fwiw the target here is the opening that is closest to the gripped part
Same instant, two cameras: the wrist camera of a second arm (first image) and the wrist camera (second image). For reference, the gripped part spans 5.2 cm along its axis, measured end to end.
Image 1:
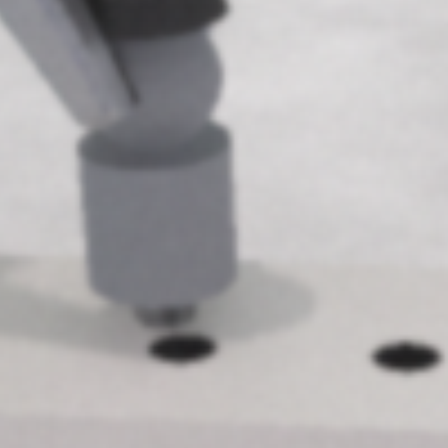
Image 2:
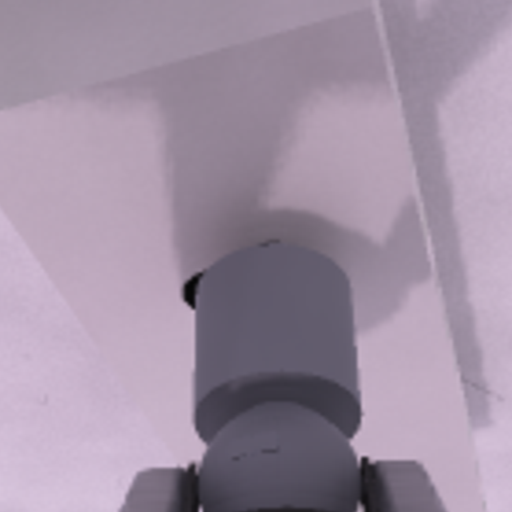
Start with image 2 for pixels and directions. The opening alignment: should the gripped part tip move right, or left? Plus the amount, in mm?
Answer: left, 6.6 mm
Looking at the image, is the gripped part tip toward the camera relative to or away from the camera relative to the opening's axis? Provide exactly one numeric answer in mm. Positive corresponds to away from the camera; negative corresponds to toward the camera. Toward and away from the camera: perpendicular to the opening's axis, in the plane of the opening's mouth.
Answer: -5.0
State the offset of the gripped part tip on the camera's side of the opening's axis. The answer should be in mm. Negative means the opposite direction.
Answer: 5.0
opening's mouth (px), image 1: (182, 348)
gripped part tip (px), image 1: (165, 316)
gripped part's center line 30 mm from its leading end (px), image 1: (149, 65)
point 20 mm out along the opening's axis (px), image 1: (174, 177)
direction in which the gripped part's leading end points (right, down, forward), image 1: [0.10, 0.86, 0.51]
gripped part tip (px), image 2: (272, 261)
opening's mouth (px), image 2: (215, 292)
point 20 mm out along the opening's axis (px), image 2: (220, 438)
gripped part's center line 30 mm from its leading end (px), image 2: (280, 497)
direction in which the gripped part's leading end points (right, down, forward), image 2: [-0.02, -0.83, 0.55]
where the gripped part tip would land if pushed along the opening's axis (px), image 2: (272, 260)
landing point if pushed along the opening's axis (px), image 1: (165, 318)
